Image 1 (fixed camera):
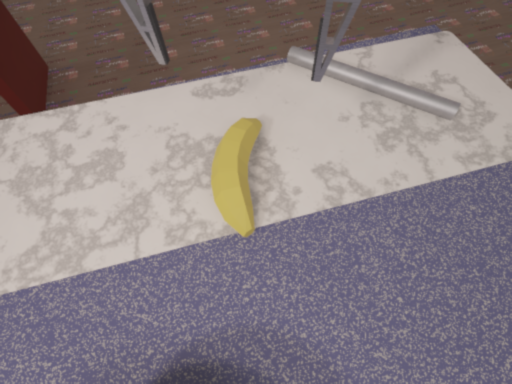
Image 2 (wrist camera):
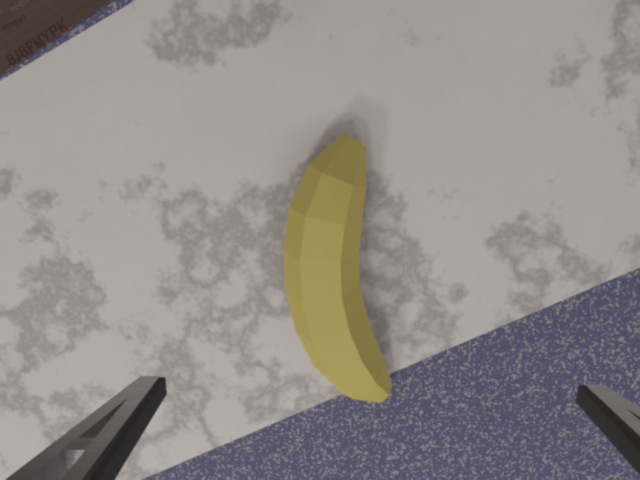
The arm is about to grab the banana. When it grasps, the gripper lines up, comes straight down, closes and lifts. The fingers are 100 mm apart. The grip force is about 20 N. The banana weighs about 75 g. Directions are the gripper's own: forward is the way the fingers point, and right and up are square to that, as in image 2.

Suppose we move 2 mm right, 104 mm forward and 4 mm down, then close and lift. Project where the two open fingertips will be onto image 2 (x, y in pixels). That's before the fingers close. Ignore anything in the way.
(249, 270) and (461, 272)

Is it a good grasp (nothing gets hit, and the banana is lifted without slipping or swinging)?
Yes.

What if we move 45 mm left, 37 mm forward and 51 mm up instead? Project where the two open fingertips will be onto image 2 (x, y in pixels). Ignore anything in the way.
(49, 163) and (382, 166)

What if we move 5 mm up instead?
(165, 367) and (579, 375)

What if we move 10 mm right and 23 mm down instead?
(212, 466) and (603, 475)
